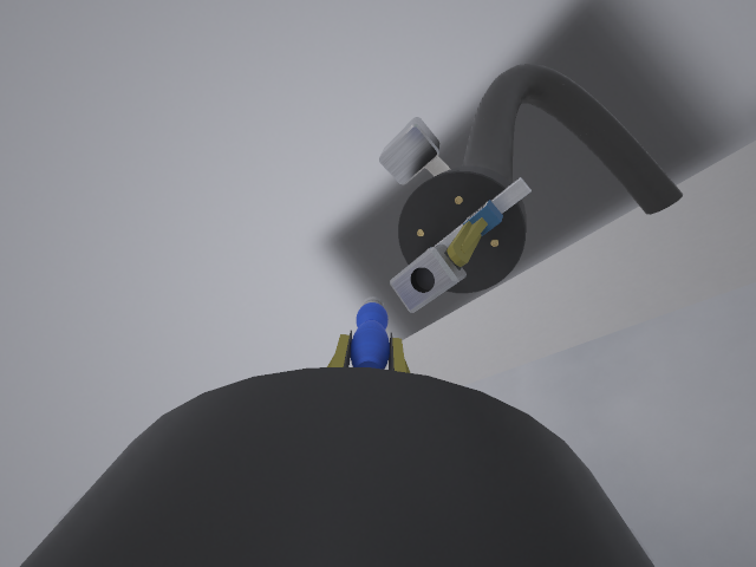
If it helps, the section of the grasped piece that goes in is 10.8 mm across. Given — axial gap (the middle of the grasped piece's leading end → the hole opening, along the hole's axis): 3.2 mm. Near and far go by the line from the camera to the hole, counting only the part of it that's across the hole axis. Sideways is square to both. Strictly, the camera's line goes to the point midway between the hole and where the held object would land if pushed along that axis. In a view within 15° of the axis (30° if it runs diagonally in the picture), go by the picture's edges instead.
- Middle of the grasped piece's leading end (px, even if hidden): [373, 306]
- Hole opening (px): [422, 280]
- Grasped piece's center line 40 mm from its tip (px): [369, 352]
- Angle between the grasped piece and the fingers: 0 deg
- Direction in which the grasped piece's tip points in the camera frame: [0.02, -0.37, 0.93]
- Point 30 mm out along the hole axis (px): [391, 295]
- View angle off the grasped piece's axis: 26 deg
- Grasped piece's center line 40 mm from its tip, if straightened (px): [320, 333]
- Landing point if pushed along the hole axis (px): [376, 304]
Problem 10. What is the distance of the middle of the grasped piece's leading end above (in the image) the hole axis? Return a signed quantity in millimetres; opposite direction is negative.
-0.4
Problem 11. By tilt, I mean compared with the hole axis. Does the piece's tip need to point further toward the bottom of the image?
Yes
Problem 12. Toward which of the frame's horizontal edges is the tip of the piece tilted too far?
Toward the top edge
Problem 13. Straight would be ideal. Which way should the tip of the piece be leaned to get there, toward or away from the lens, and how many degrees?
Toward the lens, 22°
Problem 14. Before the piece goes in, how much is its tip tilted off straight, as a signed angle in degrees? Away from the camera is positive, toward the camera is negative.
+22°
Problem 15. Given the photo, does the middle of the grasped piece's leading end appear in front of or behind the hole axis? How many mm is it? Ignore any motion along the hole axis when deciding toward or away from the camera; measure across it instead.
Behind, 28.9 mm
